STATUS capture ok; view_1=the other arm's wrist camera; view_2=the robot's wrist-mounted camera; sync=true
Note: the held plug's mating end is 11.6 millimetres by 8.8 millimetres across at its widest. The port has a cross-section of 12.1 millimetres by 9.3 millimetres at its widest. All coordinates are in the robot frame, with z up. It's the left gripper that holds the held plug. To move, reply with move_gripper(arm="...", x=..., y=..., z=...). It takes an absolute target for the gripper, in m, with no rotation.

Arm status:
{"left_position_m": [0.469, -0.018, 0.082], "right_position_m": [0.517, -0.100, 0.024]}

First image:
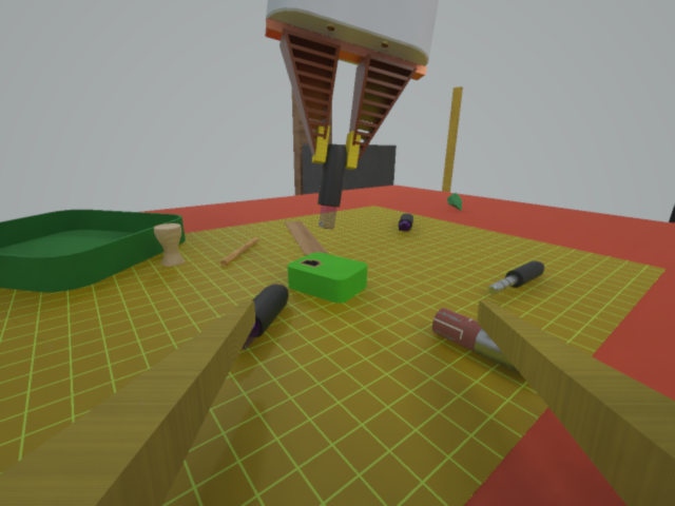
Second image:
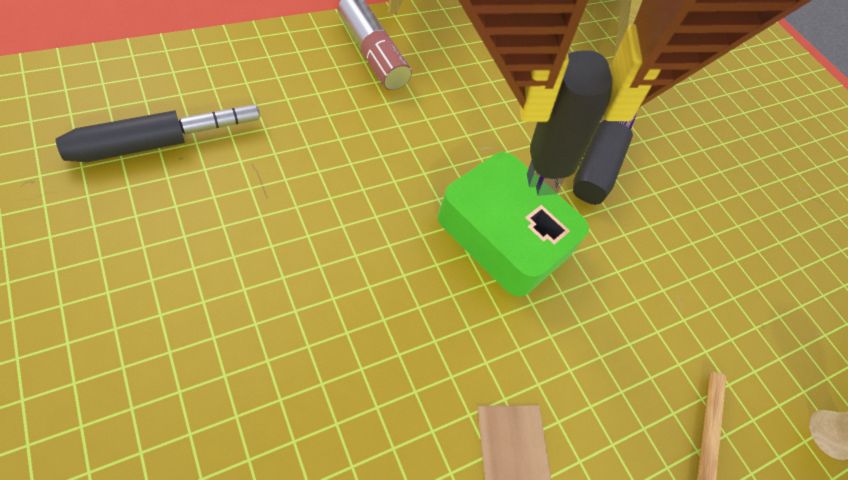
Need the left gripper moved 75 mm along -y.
move_gripper(arm="left", x=0.469, y=-0.093, z=0.082)
